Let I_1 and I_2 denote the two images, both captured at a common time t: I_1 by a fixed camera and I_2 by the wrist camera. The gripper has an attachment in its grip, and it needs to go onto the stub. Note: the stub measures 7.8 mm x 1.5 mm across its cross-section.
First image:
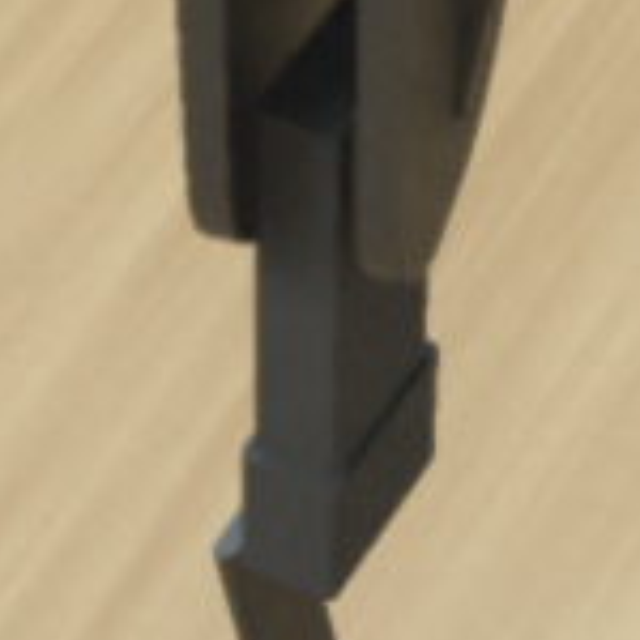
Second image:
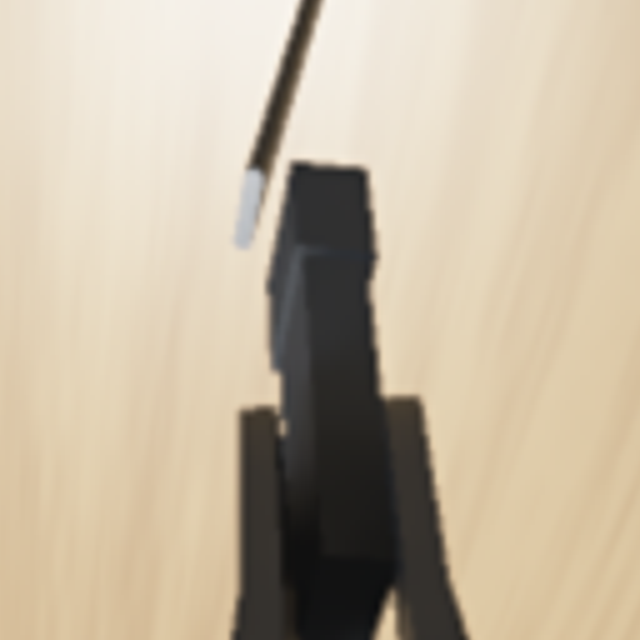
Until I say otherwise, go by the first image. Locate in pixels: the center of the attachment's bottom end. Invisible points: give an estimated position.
(338, 511)

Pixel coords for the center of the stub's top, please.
(252, 509)

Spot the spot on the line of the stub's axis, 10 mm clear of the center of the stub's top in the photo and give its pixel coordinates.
(217, 383)

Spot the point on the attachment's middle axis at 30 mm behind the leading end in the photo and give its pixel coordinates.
(346, 142)

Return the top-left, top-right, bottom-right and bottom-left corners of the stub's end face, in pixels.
(273, 460), (295, 466), (231, 559), (207, 552)

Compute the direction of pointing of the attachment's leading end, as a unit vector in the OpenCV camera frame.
[-0.15, 0.57, 0.81]

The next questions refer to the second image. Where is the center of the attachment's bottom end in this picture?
(315, 225)

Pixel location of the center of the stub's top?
(247, 211)

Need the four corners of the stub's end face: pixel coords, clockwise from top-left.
(244, 169), (263, 173), (250, 252), (231, 247)

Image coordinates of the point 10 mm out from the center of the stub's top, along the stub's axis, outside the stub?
(221, 296)

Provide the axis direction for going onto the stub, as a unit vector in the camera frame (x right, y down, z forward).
[0.17, -0.68, 0.72]

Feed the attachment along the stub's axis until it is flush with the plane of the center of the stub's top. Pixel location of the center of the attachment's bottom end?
(317, 218)

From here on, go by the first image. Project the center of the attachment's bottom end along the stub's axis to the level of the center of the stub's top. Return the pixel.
(341, 522)

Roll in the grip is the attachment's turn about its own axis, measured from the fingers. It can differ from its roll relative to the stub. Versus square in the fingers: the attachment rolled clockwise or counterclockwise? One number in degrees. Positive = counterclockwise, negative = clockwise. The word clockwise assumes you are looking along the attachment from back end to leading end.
-13

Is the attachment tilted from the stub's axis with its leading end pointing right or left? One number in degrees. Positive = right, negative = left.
-9

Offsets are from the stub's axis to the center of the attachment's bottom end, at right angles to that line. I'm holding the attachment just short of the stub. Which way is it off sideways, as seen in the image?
Right.

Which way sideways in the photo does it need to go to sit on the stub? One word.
left

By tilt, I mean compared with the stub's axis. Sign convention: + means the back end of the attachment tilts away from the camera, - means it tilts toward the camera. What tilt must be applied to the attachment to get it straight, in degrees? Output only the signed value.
+8

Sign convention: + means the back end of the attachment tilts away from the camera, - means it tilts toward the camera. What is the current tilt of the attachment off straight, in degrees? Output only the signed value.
-8

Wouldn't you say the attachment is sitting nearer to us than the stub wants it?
Yes

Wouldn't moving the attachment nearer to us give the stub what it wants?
No
